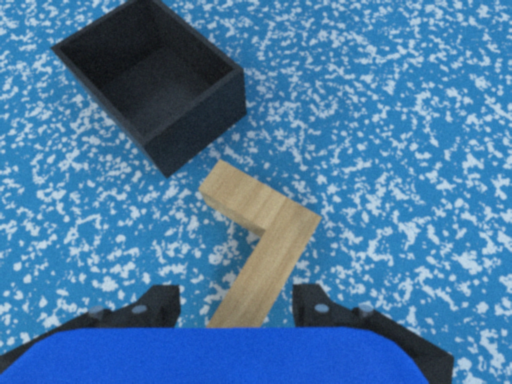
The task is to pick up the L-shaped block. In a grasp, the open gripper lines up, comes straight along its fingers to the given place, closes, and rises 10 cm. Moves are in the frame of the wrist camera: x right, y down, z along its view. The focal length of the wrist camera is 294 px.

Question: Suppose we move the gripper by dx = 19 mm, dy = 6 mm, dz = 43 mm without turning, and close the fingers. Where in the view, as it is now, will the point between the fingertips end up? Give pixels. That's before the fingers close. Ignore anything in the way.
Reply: [274, 282]

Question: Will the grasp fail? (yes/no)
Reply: yes

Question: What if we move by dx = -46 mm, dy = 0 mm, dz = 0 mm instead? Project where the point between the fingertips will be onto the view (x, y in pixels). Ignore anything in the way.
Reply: [129, 298]

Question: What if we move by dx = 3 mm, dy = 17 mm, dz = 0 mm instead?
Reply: [243, 338]
